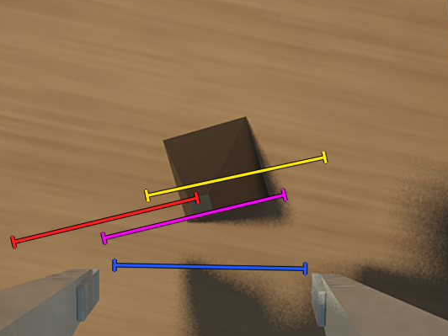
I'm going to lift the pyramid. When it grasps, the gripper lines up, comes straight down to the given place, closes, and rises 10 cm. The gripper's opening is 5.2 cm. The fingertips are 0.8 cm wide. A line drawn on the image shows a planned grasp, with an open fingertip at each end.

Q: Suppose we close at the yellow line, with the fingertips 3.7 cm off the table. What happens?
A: It's held firmly, and lifts cleanly.
